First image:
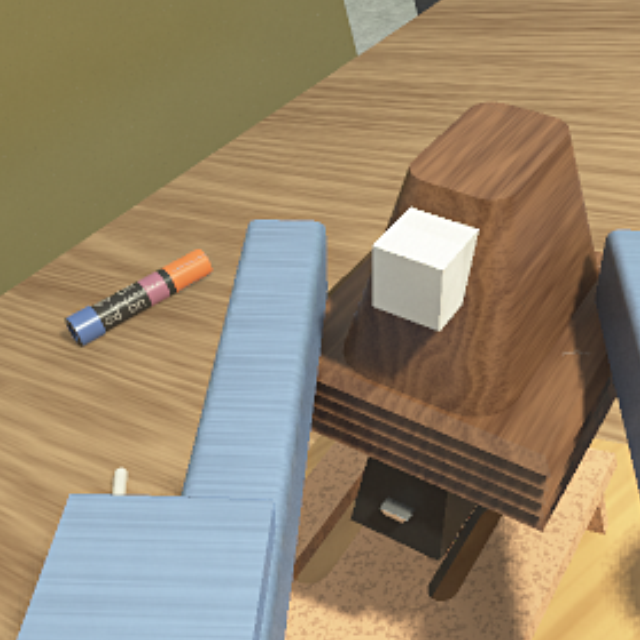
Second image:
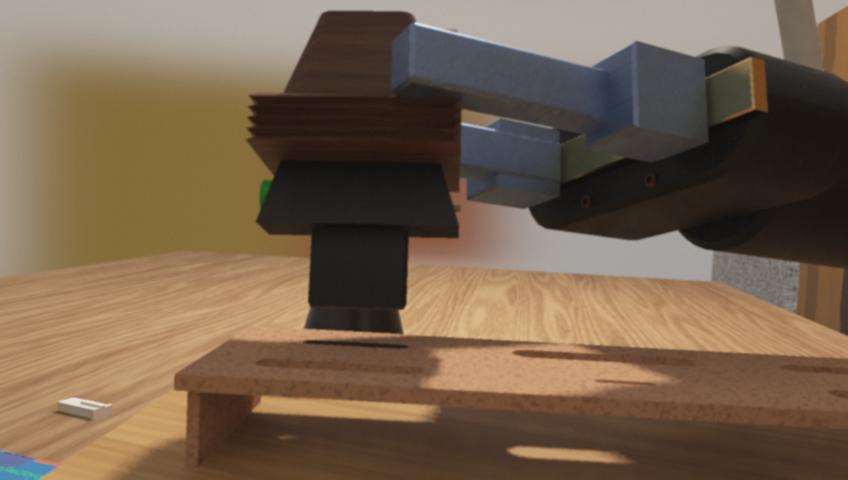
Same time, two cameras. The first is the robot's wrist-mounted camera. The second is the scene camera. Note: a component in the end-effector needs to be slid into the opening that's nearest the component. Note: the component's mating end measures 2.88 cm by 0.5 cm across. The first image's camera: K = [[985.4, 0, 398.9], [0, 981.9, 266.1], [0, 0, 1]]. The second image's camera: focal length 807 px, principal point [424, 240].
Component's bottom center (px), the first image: [459, 511]
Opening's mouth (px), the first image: [468, 545]
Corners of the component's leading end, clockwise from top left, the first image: [477, 465], [496, 473], [440, 561], [419, 551]
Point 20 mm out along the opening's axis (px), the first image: [451, 478]
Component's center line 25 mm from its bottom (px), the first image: [467, 428]
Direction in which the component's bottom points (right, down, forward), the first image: [-0.02, 0.80, 0.60]
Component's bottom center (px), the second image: [356, 308]
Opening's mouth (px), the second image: [355, 344]
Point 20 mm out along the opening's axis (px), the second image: [358, 275]
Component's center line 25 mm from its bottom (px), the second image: [360, 223]
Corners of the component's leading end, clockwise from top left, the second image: [309, 306], [402, 308], [403, 310], [312, 308]
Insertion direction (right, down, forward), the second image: [-0.05, 1.00, 0.06]
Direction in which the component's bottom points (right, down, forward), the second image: [-0.03, 0.98, -0.20]
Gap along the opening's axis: 10 mm
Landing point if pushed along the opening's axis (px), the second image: [355, 344]
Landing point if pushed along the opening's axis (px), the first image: [468, 545]

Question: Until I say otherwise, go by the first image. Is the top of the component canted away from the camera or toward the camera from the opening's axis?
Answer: Toward

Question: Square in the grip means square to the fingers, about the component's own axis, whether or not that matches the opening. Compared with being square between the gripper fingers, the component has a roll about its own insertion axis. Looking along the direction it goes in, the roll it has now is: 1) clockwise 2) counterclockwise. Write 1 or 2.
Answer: 1

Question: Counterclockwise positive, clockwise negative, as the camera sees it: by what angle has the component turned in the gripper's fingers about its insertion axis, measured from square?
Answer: -28°

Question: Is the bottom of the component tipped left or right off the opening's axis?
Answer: Left

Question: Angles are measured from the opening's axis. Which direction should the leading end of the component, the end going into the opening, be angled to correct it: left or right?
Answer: right
